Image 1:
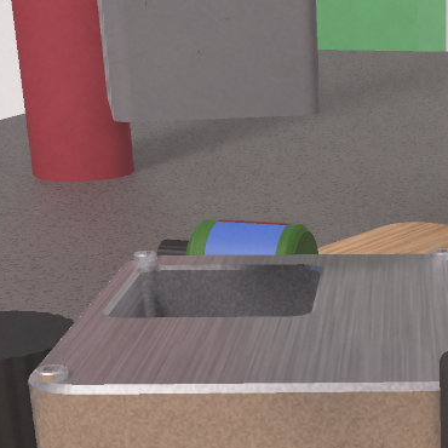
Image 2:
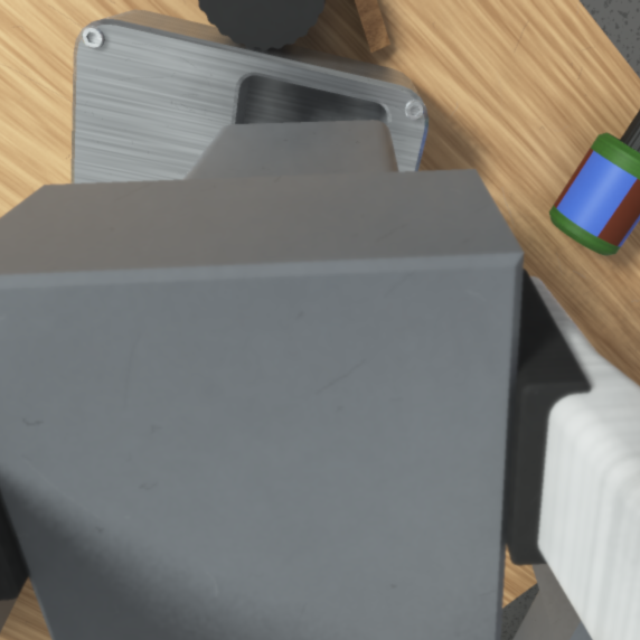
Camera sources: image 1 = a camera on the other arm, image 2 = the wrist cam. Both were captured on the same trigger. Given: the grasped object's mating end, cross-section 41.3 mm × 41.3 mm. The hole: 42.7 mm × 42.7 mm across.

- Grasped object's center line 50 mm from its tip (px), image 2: (296, 290)
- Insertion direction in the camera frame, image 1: [0.00, 0.92, 0.39]
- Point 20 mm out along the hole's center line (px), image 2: (302, 182)
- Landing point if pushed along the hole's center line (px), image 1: (222, 285)
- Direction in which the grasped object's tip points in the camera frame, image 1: [0.00, 0.91, 0.41]
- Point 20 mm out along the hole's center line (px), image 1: (214, 199)
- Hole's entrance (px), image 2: (305, 163)
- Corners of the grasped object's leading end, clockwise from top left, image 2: (213, 125), (390, 119), (395, 280), (236, 287)
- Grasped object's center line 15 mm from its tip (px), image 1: (204, 30)
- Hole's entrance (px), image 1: (220, 288)
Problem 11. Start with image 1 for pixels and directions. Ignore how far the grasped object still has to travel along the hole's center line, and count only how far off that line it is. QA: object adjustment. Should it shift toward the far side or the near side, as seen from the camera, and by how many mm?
Near side, 2.8 mm
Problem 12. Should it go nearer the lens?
Yes
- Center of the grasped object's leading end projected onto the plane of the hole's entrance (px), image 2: (314, 165)
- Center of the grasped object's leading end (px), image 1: (209, 104)
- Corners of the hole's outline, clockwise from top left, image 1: (142, 266), (321, 265), (309, 315), (103, 316)
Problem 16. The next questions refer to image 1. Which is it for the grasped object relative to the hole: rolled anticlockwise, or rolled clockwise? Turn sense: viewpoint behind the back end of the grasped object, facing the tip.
Anticlockwise
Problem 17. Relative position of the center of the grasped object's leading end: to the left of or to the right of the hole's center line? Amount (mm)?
Right, 0.5 mm
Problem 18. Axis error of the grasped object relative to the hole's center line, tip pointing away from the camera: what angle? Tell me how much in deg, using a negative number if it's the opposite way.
1
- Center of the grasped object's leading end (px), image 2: (309, 207)
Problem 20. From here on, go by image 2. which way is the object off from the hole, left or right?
right
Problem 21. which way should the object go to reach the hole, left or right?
left
